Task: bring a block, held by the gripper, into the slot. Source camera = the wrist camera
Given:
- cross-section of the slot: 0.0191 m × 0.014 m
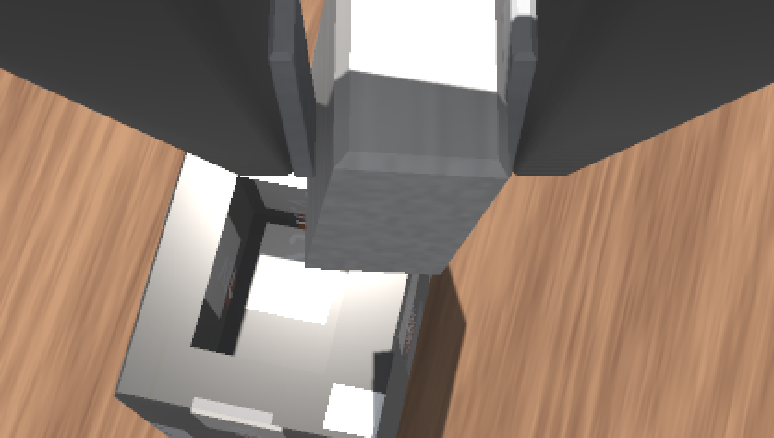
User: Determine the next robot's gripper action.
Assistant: Swing the block's back end 10.0° to the left and 5.4° further from the camera, pivoting on its bottom. Twist it 12.3° clockwise, as seen from its back end. Move the block 0.0104 m to the left and 0.0046 m further from the camera. Then guide it straight in.
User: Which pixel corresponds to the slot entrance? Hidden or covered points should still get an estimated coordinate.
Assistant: [279, 272]
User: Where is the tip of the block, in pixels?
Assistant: [372, 179]
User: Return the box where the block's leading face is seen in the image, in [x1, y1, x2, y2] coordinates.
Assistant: [314, 94, 428, 266]
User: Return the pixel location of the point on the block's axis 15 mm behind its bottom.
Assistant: [401, 104]
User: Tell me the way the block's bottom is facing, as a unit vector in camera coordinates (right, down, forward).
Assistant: [-0.16, 0.26, 0.95]
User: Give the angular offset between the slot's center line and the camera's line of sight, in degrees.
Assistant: 19.3
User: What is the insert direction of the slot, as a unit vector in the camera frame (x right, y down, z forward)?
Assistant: [0.04, 0.30, 0.95]
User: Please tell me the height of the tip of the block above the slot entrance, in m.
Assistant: 0.0280
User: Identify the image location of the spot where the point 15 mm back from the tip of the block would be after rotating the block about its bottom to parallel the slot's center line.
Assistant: [358, 96]
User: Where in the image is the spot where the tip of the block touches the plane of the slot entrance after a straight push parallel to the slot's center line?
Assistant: [389, 282]
